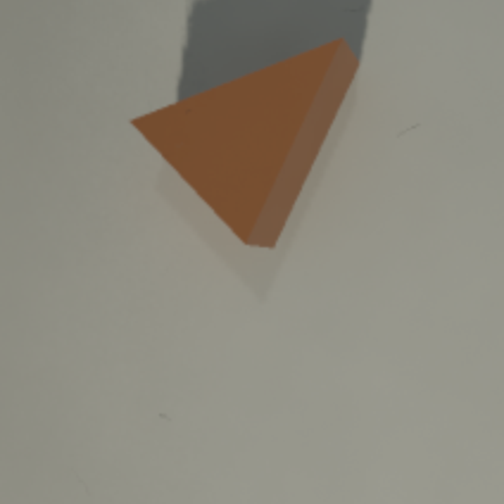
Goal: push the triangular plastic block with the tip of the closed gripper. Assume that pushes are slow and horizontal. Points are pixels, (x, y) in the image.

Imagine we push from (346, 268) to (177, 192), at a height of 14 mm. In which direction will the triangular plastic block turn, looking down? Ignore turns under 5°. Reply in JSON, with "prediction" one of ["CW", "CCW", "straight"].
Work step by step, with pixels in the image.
In the image, it goes mostly left.
The center of mass is at (254, 142).
The push's line passes below the center of mass.
Pushing left, below the center of mass, turns it clockwise.
Answer: {"prediction": "CW"}
